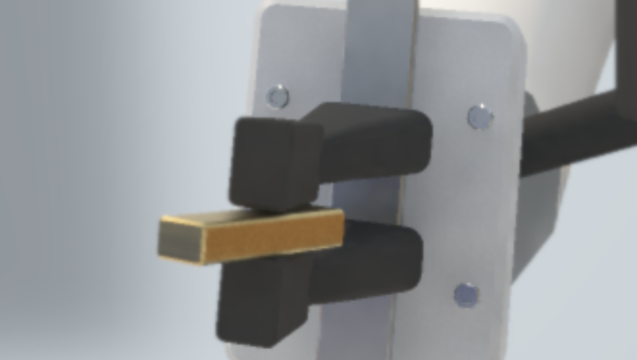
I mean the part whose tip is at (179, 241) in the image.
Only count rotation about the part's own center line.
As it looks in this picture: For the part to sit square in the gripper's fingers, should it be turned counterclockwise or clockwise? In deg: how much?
0 degrees
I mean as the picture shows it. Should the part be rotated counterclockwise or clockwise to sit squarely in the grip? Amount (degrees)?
0 degrees
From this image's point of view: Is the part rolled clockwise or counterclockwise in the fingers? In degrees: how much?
0 degrees
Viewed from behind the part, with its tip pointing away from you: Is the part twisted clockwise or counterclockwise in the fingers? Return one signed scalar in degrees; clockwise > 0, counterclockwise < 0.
0
